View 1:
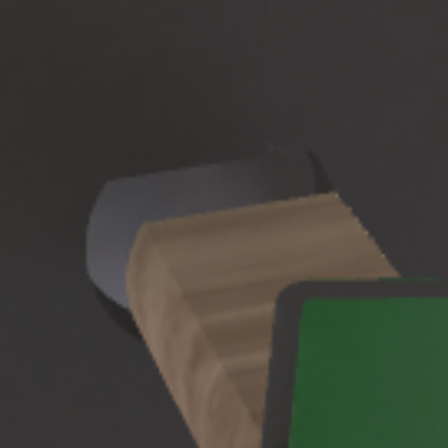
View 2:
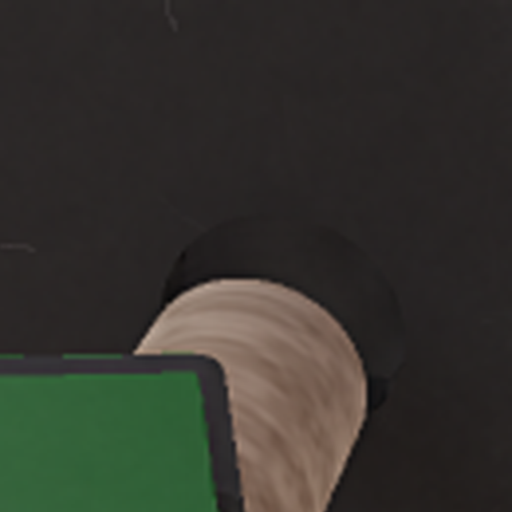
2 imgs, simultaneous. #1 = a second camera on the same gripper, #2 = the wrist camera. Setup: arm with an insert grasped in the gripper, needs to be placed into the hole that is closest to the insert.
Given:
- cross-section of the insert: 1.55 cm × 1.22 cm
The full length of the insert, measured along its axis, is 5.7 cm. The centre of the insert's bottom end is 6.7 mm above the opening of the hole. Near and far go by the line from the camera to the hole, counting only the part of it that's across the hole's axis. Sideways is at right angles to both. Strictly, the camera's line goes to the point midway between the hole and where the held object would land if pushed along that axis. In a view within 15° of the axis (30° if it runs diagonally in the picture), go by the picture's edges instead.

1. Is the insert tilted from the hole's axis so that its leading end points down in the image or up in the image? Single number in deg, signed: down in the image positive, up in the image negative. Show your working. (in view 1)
Leading end at (244,269)
10 mm back along its center line: (288,339)
If it were straight, that would be at (288,339)
The difference has a component of 0.0 px up in the image
At about 14.5 px/mm, that's 0.0 / 14.5 = 0.0 mm
Its back end leans asin(0.0 / 10) = 0° that way
So: 0
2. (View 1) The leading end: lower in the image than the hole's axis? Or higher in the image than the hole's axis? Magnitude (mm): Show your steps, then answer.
Leading end at (244,269), hole at (214,238)
Gap along the axis ≈ 6.7 mm
Pushed straight in, it lands at (218,226)
Its miss has a component of 11.3 px up in the image
Scale that way ≈ 13.45 px/mm
Offset = 11.3 / 13.45 = 0.8 mm
So: Higher, 0.8 mm
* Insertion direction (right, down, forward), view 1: [-0.36, -0.44, 0.82]
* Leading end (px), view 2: (252,384)
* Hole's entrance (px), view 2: (281,330)
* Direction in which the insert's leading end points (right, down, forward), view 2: [0.29, -0.46, 0.84]
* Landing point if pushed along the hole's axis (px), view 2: (276,340)
